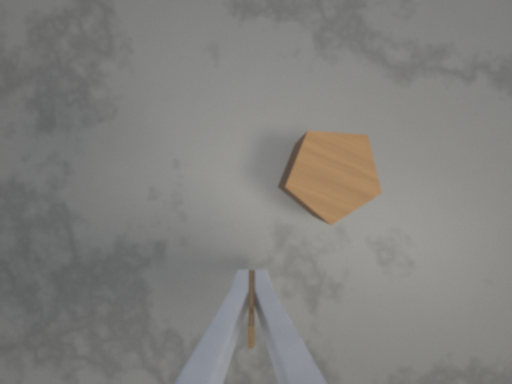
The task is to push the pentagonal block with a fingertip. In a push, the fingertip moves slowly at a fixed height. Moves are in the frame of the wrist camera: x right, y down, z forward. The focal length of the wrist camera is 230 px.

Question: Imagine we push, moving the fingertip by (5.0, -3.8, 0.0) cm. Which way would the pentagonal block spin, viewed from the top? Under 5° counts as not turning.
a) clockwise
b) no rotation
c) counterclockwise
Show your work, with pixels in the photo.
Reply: The push goes from (251, 277) to (345, 206).
In the photo, it goes mostly right.
The center of mass is at (324, 175).
The push's line passes below the center of mass.
Pushing right, below the center of mass, turns it counterclockwise.
Answer: c

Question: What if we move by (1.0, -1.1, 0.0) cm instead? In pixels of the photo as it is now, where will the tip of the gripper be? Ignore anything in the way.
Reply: (271, 257)

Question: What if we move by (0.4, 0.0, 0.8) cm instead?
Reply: (259, 271)
